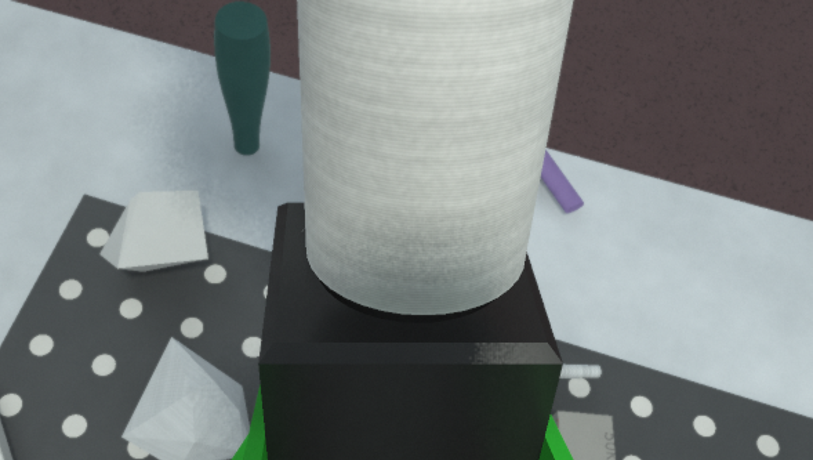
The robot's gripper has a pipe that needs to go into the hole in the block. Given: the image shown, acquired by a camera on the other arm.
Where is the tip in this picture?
(414, 246)

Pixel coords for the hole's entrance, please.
(411, 260)

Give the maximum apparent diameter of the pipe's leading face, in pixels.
218

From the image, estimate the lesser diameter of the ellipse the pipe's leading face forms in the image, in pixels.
123

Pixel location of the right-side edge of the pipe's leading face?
(524, 253)

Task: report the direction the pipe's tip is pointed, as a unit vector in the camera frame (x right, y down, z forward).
[0.00, 0.76, 0.65]

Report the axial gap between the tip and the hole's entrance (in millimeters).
9

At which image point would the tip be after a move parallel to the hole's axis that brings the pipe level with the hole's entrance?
(410, 299)

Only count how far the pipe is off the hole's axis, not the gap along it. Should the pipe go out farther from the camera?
Yes

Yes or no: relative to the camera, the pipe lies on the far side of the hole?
No
